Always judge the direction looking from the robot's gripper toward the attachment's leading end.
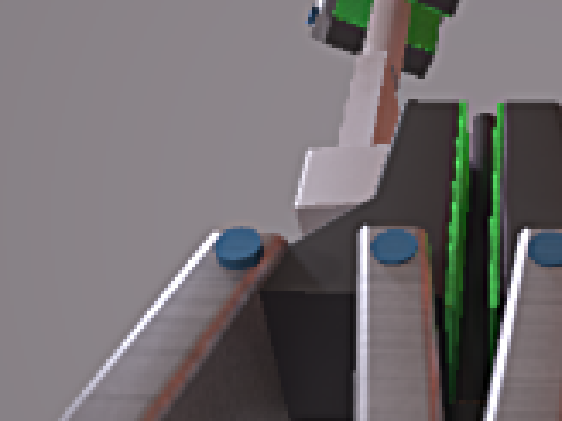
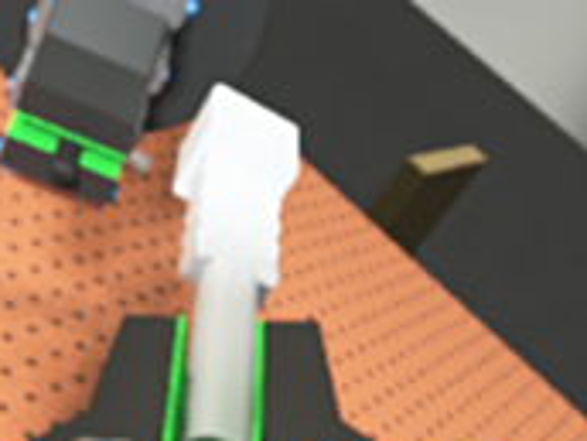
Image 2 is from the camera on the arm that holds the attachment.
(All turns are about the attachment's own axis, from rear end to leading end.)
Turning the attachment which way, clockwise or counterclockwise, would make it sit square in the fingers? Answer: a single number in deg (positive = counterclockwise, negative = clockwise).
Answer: 28.7
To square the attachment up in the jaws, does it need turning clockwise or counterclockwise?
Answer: counterclockwise
